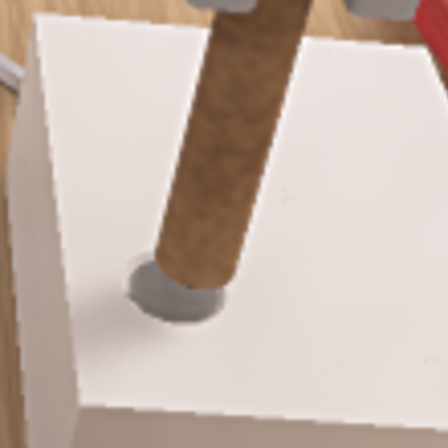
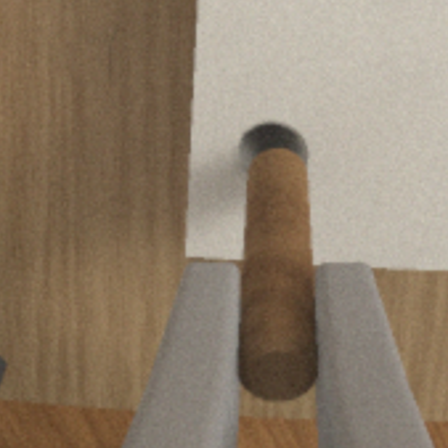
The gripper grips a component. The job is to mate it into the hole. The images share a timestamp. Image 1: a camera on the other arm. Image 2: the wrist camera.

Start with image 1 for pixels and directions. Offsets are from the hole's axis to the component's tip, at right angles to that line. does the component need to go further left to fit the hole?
yes

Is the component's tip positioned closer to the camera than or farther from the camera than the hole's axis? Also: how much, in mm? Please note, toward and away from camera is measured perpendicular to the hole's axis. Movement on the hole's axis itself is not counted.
Closer, 0.6 mm

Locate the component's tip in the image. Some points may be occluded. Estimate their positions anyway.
[193, 269]

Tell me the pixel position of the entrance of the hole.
[174, 286]

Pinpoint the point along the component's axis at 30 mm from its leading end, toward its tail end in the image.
[253, 40]

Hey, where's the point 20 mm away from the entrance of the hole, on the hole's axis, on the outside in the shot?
[211, 141]

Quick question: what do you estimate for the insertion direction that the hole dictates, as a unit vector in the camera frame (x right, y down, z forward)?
[-0.13, 0.84, 0.53]

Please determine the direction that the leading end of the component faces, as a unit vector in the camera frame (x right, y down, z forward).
[-0.13, 0.84, 0.53]

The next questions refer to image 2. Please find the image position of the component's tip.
[277, 172]

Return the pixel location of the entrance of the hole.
[269, 155]

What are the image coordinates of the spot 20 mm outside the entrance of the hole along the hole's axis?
[269, 215]

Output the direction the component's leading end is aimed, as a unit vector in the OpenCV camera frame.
[0.00, -0.25, 0.97]

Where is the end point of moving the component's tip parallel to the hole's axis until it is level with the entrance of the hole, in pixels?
[277, 162]

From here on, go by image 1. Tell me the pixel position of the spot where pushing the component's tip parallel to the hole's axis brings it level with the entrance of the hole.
[186, 293]
